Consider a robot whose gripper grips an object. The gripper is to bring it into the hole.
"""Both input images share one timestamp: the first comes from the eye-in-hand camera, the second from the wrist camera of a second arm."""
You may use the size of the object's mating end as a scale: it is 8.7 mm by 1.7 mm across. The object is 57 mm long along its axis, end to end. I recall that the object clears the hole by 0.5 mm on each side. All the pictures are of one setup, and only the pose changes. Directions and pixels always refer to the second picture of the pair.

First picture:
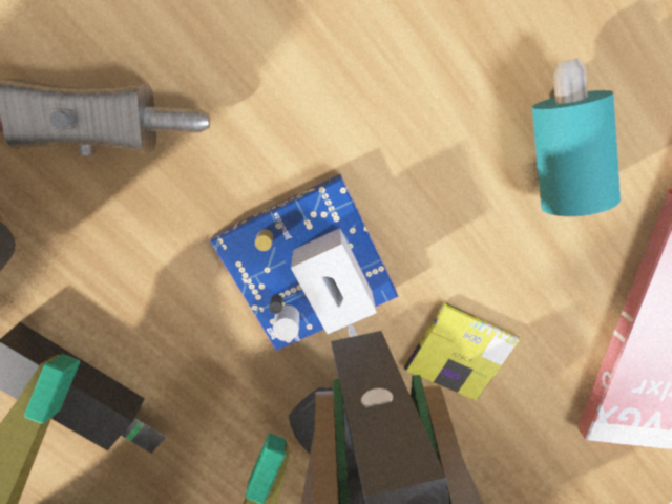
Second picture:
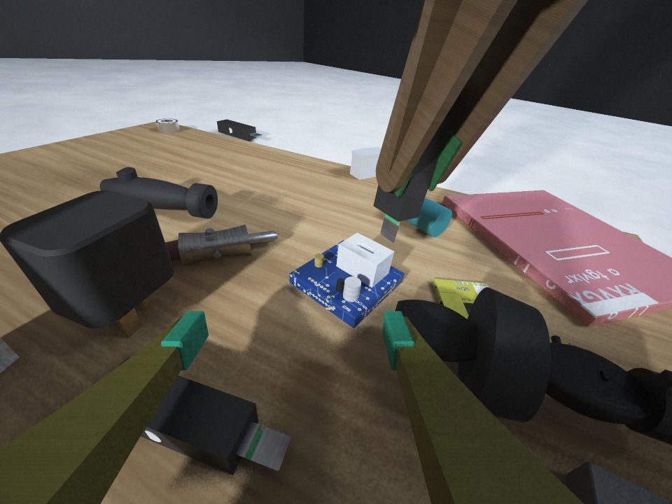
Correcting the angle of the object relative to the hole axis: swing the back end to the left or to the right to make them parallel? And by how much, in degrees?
left, 3°
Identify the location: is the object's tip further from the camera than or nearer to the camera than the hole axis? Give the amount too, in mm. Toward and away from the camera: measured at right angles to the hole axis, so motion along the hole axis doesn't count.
nearer, 4.0 mm
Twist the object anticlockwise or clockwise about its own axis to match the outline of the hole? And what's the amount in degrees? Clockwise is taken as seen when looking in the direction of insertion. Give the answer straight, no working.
anticlockwise, 16°
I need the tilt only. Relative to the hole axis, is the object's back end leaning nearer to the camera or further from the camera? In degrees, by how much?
further, 5°

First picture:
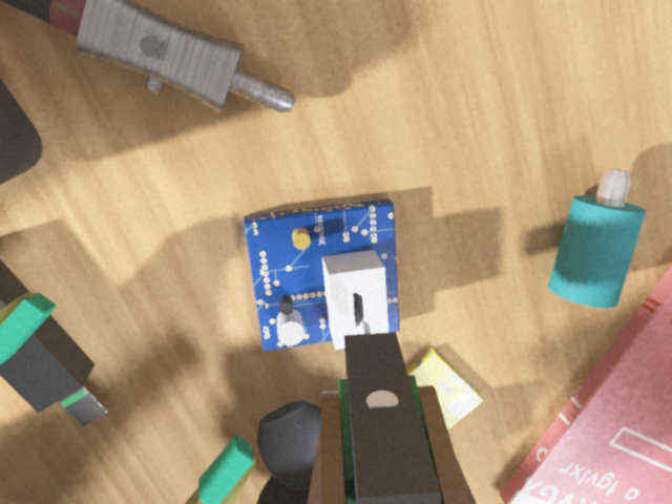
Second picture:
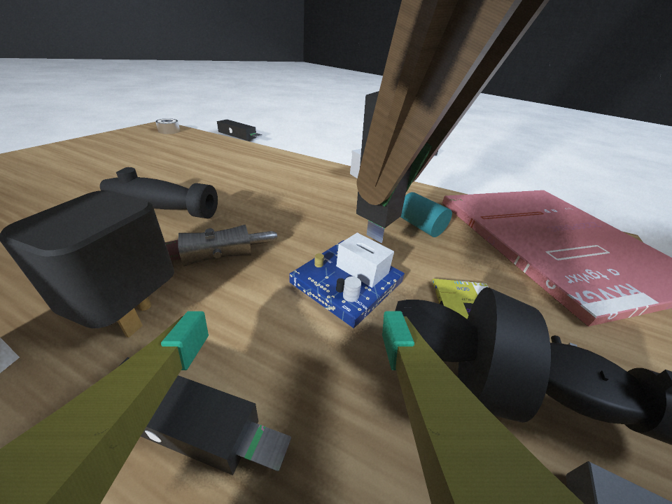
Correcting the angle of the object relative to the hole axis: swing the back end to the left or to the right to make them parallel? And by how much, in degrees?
right, 3°
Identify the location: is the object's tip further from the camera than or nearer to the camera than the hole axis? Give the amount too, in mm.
nearer, 1.5 mm
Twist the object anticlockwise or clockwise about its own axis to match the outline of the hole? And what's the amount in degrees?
anticlockwise, 2°
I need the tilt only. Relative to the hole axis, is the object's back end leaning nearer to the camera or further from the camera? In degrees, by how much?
nearer, 6°

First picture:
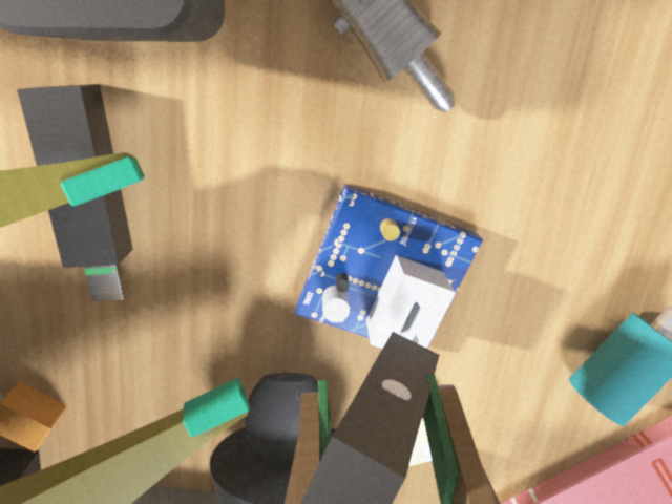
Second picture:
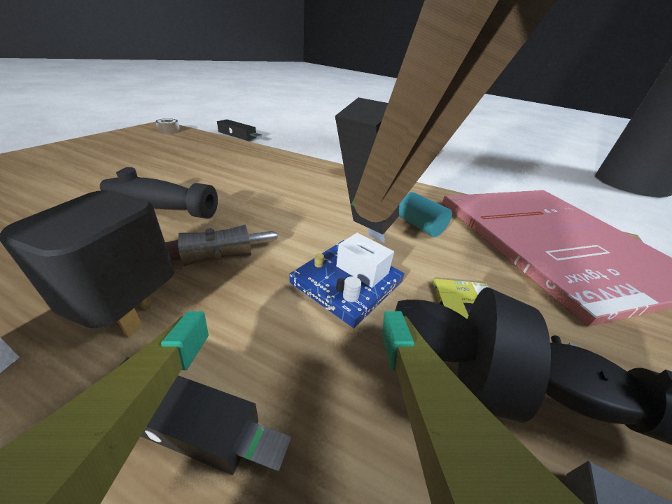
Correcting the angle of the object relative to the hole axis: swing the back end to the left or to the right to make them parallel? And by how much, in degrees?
right, 11°
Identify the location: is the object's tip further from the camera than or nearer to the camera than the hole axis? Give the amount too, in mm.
nearer, 1.8 mm
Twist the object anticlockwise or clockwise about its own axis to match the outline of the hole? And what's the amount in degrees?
0°
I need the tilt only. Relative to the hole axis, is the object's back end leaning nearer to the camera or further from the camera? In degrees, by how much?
nearer, 18°

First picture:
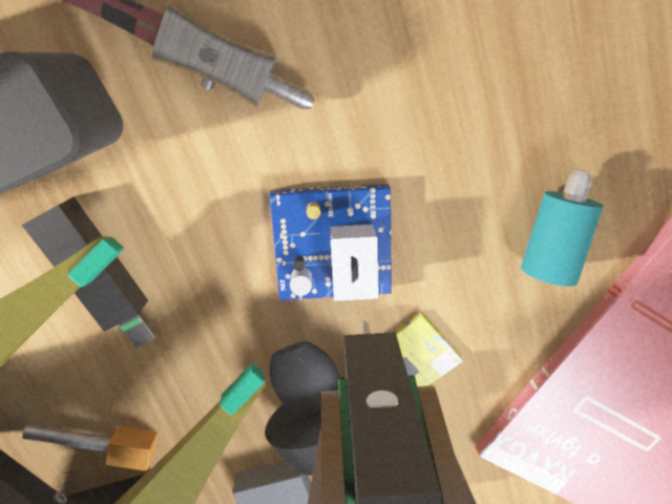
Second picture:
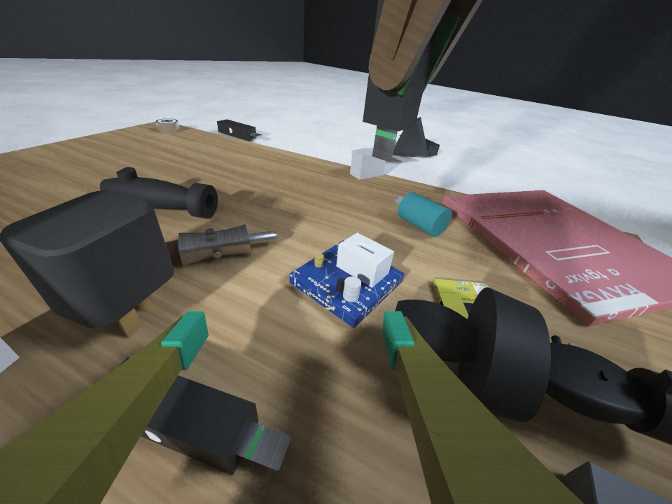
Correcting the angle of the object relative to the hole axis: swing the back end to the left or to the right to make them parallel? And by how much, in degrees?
0°
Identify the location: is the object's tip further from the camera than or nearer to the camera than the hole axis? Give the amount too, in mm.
0.0 mm
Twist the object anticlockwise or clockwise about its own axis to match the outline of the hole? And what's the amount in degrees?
0°
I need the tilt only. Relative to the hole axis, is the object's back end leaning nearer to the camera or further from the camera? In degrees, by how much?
0°

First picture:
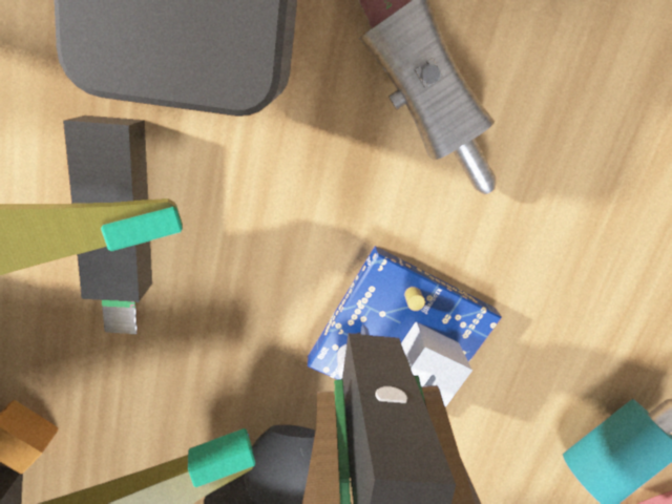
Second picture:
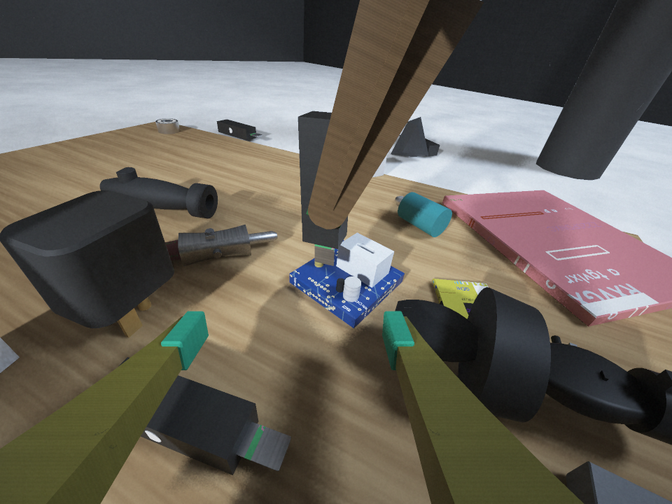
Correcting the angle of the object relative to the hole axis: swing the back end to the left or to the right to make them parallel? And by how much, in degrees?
right, 3°
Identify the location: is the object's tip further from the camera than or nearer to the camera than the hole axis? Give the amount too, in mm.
nearer, 15.6 mm
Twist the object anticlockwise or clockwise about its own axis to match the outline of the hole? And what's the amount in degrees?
clockwise, 21°
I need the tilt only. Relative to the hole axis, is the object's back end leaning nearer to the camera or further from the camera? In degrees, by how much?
further, 2°
